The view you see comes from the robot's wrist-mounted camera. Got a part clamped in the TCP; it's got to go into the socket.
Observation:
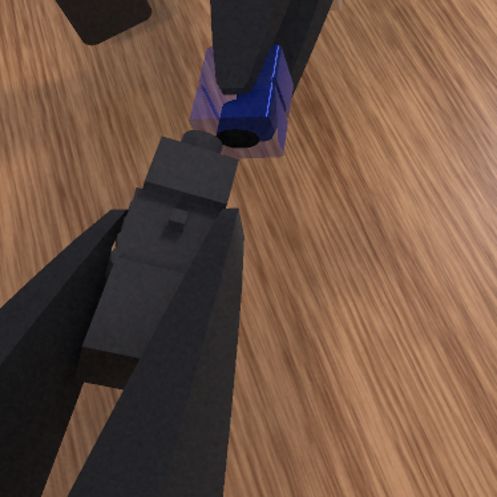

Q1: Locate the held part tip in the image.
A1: (203, 140)

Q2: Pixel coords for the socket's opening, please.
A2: (237, 138)

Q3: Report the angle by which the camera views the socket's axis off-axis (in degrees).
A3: 54

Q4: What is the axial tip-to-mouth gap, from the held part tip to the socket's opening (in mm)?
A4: 3.5

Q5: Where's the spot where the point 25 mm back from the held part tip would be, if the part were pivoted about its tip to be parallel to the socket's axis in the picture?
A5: (180, 239)

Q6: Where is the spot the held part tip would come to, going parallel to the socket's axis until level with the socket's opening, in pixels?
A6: (206, 127)

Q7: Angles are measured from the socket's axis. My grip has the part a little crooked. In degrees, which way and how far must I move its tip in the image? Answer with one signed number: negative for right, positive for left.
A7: 3°

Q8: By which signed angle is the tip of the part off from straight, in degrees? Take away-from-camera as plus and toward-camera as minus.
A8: +8°

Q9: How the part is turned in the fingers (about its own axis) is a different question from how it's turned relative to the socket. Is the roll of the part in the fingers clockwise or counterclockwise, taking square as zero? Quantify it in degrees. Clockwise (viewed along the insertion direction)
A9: 25° clockwise

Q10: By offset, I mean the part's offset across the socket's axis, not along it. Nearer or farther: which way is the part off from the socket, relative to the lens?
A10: Nearer

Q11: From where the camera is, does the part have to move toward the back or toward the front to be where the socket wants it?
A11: back

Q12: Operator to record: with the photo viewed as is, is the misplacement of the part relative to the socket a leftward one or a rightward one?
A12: Leftward

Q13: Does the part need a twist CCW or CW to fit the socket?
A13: It needs a 29° twist CCW.

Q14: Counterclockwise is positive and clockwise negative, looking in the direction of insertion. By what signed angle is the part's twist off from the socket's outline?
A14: -29°
